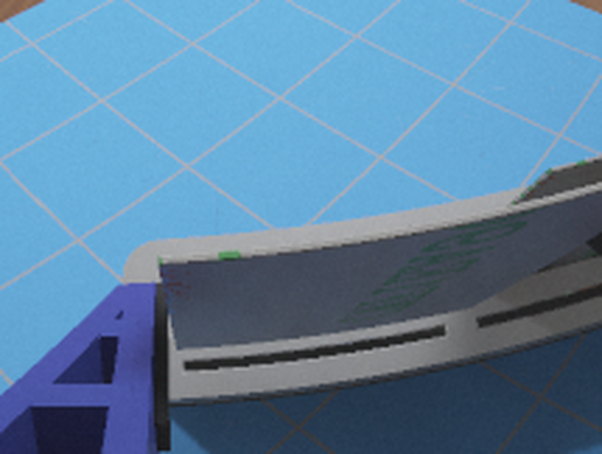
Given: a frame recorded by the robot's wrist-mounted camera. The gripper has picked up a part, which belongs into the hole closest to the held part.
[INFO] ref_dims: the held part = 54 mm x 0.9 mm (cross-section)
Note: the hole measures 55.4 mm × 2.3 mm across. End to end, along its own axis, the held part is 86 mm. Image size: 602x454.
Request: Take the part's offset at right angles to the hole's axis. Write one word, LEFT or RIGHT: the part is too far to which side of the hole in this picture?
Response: LEFT
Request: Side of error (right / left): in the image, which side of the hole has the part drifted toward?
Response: Left
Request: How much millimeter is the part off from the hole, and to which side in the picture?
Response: 1.7 mm to the left
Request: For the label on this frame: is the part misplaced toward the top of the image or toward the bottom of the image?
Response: Top
